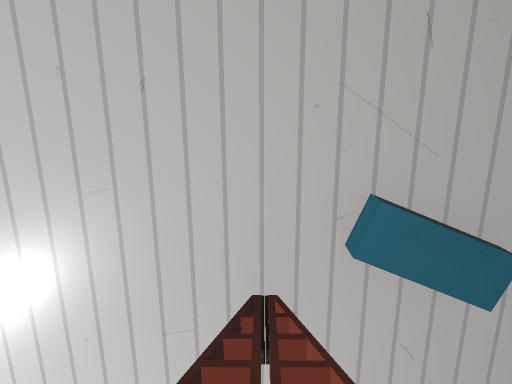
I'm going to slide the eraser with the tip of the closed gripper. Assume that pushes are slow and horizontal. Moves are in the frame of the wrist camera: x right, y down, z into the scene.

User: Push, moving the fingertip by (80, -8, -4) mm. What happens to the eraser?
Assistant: It slides, and turns counterclockwise by about 20° (seen from above).

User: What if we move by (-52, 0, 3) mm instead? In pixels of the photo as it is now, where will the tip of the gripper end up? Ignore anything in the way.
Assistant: (125, 297)
